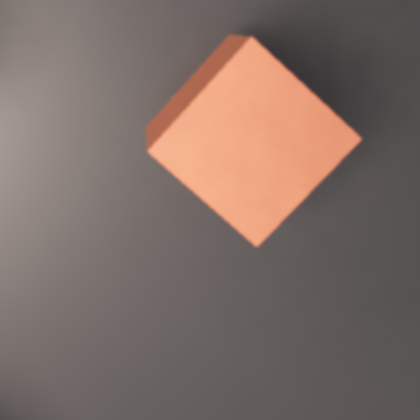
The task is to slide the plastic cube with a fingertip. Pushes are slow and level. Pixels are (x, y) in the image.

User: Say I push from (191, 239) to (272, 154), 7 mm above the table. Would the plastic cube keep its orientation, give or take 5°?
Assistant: No
